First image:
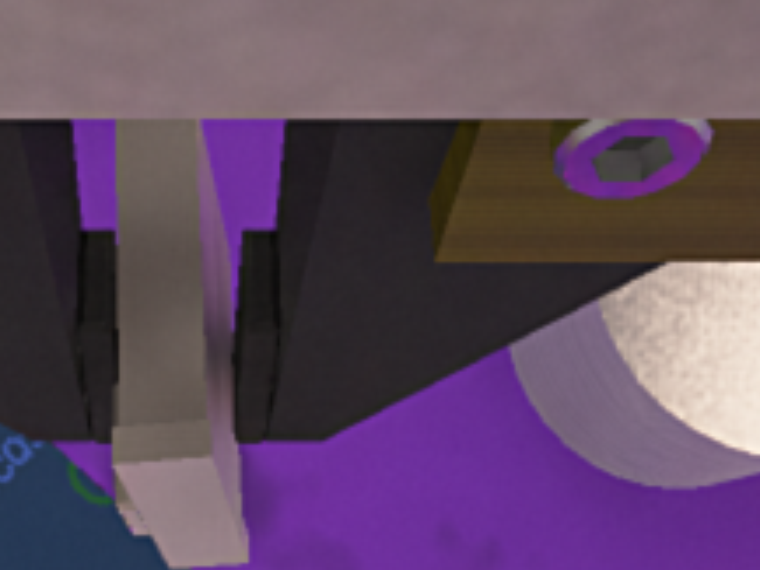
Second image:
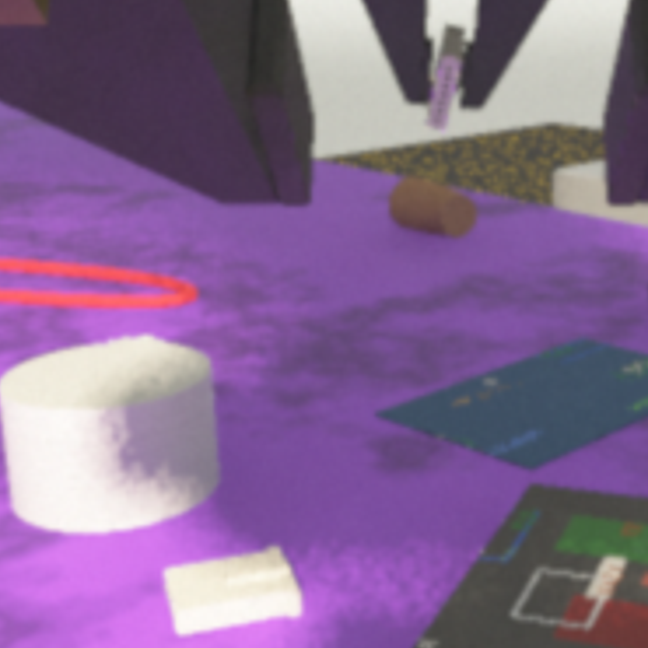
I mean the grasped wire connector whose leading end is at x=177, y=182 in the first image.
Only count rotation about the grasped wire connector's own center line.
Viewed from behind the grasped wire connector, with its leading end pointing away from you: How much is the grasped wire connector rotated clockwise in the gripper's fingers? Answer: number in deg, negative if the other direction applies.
-9
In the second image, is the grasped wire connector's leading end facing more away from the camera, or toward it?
toward
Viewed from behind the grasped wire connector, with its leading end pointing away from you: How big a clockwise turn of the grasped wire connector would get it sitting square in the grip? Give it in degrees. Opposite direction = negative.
9
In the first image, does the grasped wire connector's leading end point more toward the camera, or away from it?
away
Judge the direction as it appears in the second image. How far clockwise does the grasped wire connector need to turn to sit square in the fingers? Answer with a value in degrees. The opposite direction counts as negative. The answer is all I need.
-9
